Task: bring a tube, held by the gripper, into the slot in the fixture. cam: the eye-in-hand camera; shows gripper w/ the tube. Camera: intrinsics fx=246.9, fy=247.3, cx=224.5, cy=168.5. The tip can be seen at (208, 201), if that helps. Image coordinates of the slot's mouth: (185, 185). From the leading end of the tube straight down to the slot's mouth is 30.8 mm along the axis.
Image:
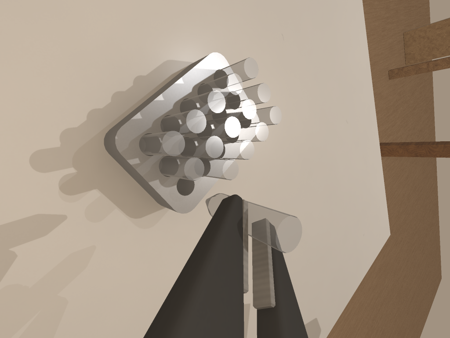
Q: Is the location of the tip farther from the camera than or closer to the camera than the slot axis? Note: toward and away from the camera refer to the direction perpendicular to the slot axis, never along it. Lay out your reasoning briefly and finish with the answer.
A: Tip at (208, 201), slot at (185, 185)
Gap along the axis ≈ 30.8 mm
Pushed straight in, it lands at (173, 191)
Its miss has a component of 10.1 px closer to the camera
Scale that way ≈ 1.71 px/mm
Offset = 10.1 / 1.71 = 5.9 mm
So: Closer

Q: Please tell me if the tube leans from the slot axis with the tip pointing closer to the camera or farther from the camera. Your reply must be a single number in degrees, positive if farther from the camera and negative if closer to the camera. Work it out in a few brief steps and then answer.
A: If it were straight, the tube would be seen about 36° from end-on
It's seen about 31° from end-on
Its rear end leans 36 - 31 = 5° closer to the camera, so its tip points farther from the camera
So: +5

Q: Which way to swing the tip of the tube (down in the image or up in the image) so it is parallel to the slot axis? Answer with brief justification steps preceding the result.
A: Tip at (208, 201)
30 mm back along its center line: (255, 220)
If it were straight, that would be at (262, 216)
The difference has a component of 5.1 px down in the image
At about 3.24 px/mm, that's 5.1 / 3.24 = 1.6 mm
Its rear end leans asin(1.6 / 30) = 3° that way, so its tip points up in the image
So: Down

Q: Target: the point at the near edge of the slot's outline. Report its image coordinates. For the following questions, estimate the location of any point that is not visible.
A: (177, 183)

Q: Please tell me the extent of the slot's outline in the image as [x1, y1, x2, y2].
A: [176, 175, 194, 195]

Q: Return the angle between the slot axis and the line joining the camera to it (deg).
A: 30

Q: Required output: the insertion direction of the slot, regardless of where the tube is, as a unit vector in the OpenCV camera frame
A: [-0.62, -0.06, 0.78]

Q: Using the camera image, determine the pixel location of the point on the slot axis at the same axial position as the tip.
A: (221, 193)
